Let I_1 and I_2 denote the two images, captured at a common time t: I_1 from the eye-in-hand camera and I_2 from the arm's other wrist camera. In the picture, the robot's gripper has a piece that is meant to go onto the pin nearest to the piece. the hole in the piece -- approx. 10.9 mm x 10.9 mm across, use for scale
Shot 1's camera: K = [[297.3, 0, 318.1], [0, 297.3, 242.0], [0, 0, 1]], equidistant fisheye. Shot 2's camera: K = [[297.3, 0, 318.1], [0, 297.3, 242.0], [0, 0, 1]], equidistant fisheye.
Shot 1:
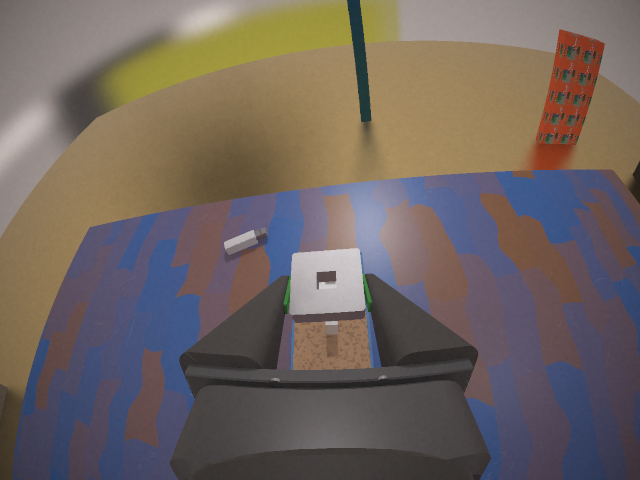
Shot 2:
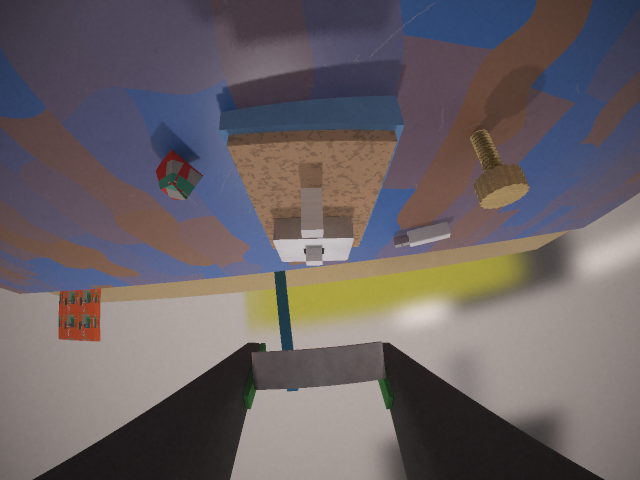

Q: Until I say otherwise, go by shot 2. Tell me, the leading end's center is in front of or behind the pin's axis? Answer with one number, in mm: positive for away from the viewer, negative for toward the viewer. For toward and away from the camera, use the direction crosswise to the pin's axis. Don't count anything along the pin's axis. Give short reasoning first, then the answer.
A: Shot 2: leading end at (317, 348), pin at (312, 233)
Shot 1: leading end at (328, 289), pin at (331, 319)
Let g be the gap along the axis, d the offset away from shot 2's camera, and s the offset to the right in shot 2
s ≈ 0.8 mm
In shot 2 it looks 40.7 mm out along the axis: 0.93 g + 0.36 d = 40.7
In shot 1 it looks 17.1 mm out along the axis: 0.41 g + 0.91 d + 0.03 s = 17.1
Solving: g = 44.2 mm, d = -1.2 mm
Answer: -1.2
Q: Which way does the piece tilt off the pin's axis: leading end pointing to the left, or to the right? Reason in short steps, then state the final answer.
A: Leading end at (317, 348)
10 mm back along its center line: (319, 376)
If it were straight, that would be at (317, 376)
The difference has a component of 1.7 px to the right
At about 2.83 px/mm, that's 1.7 / 2.83 = 0.6 mm
Its back end leans asin(0.6 / 10) = 3° that way, so its leading end points to the left
Answer: left
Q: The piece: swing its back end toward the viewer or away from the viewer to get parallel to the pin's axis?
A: away
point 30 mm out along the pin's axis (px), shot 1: (330, 299)
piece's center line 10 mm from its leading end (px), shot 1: (326, 281)
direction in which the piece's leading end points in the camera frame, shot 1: [0.12, 0.61, 0.79]
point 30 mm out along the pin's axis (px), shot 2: (314, 310)
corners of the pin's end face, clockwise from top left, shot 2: (300, 230), (323, 229), (323, 237), (302, 237)
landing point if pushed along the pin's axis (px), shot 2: (314, 232)
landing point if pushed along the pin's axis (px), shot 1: (330, 321)
